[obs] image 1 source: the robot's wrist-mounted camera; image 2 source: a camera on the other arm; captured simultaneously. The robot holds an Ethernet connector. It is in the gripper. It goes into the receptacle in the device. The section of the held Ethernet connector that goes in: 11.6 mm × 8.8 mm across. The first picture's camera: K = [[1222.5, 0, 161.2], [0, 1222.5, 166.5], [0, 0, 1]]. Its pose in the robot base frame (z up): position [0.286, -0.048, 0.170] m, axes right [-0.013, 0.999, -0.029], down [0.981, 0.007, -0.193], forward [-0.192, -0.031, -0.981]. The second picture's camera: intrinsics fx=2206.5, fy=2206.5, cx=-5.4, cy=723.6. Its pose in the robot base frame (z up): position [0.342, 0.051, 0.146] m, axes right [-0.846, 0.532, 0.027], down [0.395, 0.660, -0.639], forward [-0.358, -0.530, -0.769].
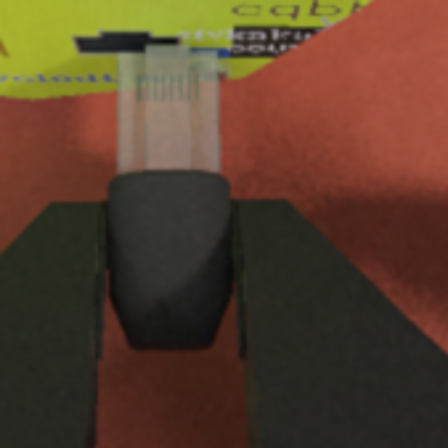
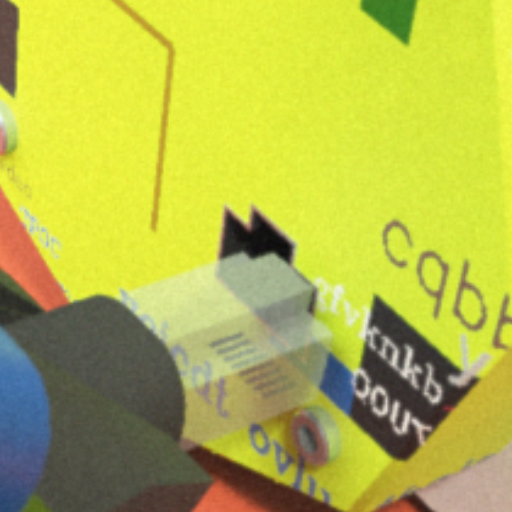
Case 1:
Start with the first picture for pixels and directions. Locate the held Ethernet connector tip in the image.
(167, 60)

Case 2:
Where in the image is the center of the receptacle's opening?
(127, 45)

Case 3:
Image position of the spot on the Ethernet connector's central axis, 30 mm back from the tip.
(170, 311)

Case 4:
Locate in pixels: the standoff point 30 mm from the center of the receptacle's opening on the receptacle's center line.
(123, 297)

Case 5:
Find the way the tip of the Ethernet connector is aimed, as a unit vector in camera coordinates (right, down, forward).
[-0.01, -0.96, 0.27]

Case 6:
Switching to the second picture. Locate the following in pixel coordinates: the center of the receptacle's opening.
(265, 283)

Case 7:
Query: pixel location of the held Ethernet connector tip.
(282, 324)

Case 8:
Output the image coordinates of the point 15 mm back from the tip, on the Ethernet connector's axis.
(132, 379)

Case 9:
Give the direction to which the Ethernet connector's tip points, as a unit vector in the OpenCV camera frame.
[0.83, -0.36, 0.43]

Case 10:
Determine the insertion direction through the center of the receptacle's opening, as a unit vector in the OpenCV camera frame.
[0.85, -0.39, 0.36]

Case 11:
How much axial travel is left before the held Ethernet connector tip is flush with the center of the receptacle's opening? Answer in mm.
1.8 mm

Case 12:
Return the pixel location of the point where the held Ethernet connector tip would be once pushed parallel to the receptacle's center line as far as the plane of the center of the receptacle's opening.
(299, 317)

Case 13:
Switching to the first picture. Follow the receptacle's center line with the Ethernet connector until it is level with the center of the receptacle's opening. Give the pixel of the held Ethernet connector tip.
(167, 45)

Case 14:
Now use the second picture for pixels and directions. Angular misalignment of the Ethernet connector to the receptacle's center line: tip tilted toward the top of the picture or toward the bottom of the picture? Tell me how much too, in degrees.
down, 1.9°

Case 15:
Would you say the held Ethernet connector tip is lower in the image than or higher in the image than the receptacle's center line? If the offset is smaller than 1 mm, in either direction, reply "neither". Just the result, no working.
lower

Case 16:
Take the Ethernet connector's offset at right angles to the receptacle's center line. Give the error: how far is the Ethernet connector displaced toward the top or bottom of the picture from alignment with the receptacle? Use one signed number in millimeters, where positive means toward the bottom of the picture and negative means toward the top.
+3.6 mm

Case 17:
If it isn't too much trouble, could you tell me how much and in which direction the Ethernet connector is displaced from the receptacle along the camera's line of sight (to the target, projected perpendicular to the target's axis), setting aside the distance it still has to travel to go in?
3.1 mm toward the camera

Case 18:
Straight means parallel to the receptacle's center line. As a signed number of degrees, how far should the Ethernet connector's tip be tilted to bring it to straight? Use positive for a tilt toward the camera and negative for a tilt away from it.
+4.1°

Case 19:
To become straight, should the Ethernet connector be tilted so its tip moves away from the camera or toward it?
It should be tilted so its tip moves toward the camera.

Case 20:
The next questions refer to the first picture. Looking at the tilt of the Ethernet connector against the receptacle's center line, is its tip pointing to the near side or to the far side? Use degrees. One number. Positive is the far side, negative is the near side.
4.4

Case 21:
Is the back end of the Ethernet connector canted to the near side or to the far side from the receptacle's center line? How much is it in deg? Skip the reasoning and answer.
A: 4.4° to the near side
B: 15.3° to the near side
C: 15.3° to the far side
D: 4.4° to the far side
A
